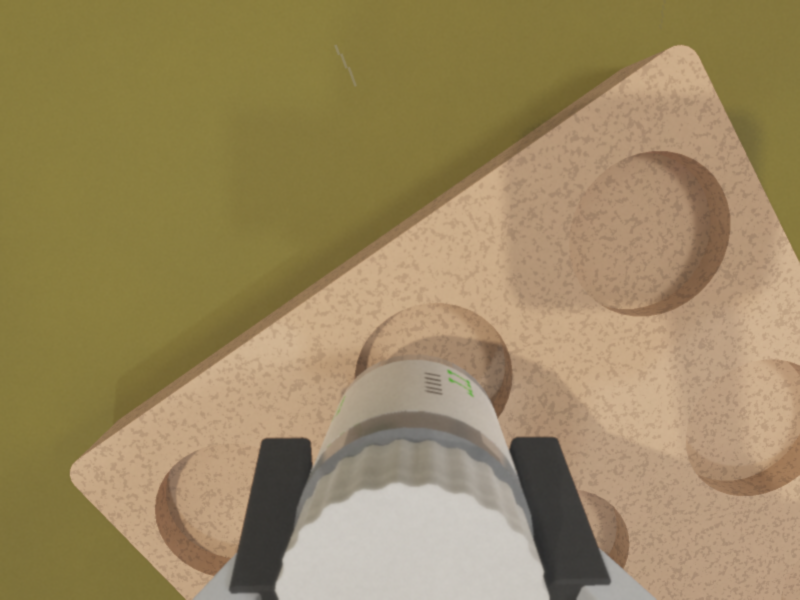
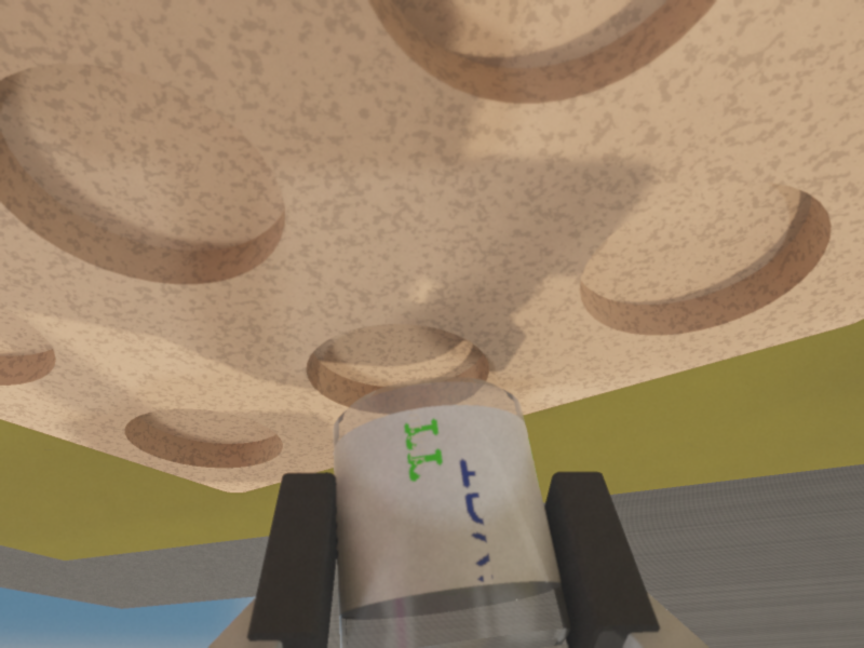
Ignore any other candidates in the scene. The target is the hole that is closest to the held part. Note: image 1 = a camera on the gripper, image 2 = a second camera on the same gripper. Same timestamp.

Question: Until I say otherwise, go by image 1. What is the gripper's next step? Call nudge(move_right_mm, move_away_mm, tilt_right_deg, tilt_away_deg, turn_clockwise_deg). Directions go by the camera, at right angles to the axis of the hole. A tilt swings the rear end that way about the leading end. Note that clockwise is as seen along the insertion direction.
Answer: nudge(7.3, -5.1, 5, 4, 0)
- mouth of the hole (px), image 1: [434, 380]
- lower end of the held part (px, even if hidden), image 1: [415, 429]
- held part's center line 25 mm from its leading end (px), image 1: [413, 487]
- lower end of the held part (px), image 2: [426, 414]
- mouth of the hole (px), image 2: [398, 375]
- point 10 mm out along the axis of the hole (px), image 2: [398, 416]
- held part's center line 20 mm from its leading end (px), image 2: [440, 517]
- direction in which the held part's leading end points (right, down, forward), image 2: [-0.12, -0.85, 0.52]
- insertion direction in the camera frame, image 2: [-0.03, -0.82, 0.56]
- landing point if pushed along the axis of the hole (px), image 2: [425, 359]
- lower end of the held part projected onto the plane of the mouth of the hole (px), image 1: [410, 405]
